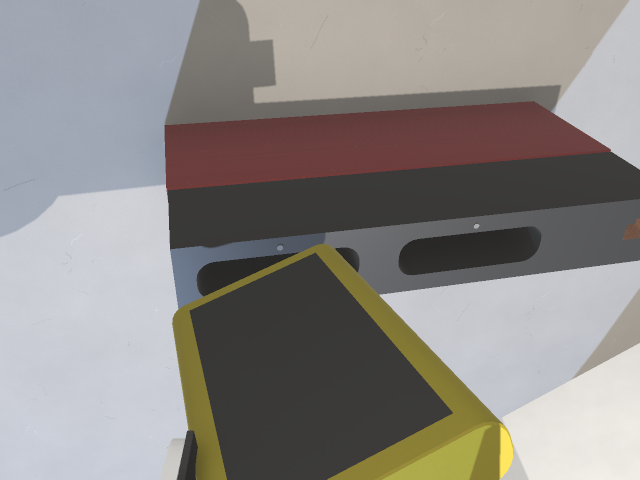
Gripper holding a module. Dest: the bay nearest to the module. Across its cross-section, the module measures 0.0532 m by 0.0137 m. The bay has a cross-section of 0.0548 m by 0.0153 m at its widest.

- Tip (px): [258, 293]
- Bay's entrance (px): [280, 273]
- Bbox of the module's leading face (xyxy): [173, 244, 339, 343]
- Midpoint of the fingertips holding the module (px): [319, 443]
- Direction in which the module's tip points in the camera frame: [-0.29, -0.32, 0.90]
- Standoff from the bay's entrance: 18 mm
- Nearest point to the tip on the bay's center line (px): [290, 306]
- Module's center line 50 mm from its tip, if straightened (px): [290, 424]
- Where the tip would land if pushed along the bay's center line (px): [250, 260]
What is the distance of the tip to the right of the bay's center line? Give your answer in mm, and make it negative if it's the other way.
-8
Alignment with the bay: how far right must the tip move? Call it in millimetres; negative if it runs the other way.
+8
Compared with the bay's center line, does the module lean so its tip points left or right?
Left
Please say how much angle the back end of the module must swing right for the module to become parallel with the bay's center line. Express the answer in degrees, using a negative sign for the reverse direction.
-6
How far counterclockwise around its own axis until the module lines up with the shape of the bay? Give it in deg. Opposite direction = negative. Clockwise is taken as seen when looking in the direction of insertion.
-17
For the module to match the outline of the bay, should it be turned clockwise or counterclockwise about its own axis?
Clockwise
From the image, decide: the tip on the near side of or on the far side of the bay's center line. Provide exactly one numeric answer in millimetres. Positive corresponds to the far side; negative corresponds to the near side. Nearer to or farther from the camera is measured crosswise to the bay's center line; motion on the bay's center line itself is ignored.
-8
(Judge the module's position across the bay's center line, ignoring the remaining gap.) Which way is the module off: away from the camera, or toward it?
toward
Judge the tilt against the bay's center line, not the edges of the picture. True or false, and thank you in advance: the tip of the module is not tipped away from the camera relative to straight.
False
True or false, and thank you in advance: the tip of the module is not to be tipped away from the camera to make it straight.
True
